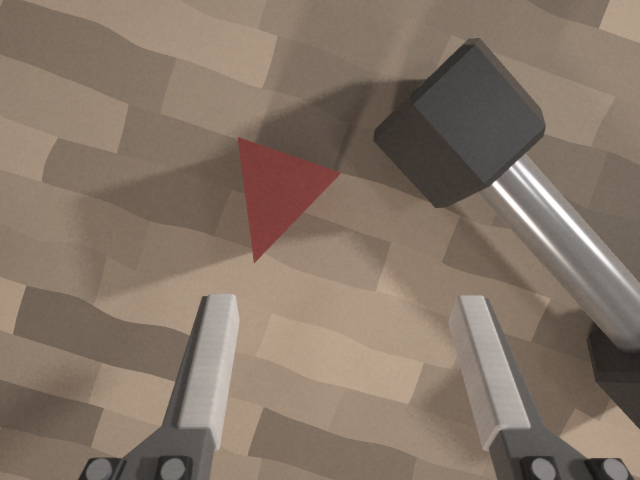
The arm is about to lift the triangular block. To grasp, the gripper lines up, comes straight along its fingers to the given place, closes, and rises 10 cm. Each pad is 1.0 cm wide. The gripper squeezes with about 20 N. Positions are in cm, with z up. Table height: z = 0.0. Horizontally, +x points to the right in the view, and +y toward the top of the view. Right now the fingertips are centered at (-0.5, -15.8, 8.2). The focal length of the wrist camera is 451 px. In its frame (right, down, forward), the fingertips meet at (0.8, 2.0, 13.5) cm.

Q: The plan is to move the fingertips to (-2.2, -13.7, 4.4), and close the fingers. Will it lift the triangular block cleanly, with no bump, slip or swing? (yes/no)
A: no

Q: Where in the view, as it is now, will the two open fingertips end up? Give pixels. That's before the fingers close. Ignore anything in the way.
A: (208, 225) and (378, 227)

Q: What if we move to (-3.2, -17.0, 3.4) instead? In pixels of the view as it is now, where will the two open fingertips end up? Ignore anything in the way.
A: (191, 304) and (349, 305)

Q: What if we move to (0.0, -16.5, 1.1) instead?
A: (274, 280) and (414, 281)

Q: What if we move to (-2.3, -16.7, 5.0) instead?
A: (204, 308) and (376, 309)

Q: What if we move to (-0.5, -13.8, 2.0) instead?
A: (260, 222) and (409, 223)

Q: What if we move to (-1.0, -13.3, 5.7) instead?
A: (234, 215) and (418, 217)

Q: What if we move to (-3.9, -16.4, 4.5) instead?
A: (163, 296) and (331, 297)

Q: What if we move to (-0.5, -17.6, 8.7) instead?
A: (236, 371) and (455, 372)

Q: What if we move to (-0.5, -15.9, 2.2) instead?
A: (261, 272) and (409, 273)
